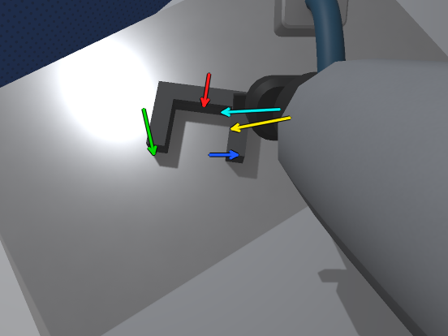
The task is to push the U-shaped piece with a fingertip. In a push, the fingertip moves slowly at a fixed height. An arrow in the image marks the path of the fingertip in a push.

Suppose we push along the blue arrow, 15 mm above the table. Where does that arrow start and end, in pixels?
From (210, 154) to (237, 154)

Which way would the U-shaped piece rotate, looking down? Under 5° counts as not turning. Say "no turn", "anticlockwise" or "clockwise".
anticlockwise
